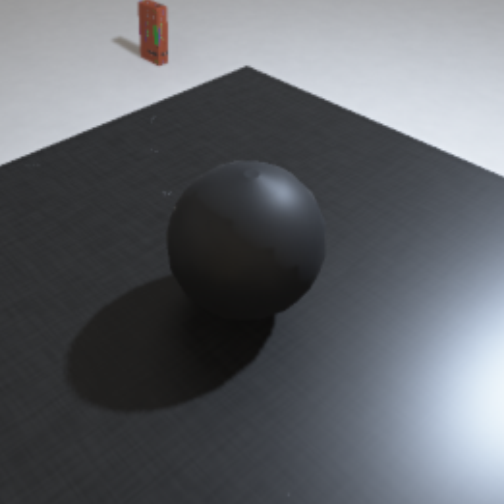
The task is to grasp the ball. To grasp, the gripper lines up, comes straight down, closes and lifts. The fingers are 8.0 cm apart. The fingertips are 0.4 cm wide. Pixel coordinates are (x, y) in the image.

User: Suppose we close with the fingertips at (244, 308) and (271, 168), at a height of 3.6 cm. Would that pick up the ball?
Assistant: Yes
